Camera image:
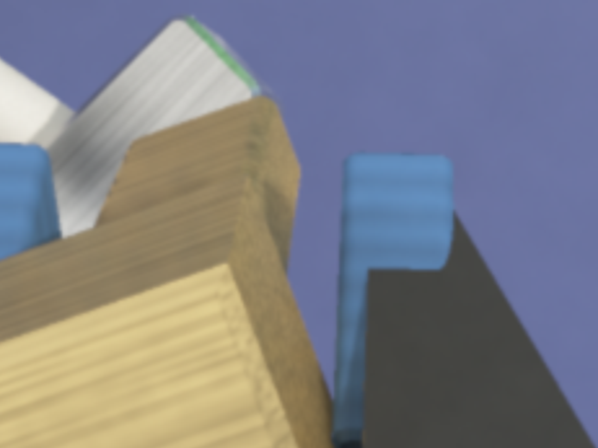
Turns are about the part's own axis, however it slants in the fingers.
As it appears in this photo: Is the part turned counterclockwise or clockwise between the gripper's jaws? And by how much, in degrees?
counterclockwise, 22°
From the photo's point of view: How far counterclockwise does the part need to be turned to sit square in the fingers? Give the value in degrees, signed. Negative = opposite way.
-22
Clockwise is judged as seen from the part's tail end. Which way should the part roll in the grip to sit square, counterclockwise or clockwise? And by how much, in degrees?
clockwise, 22°
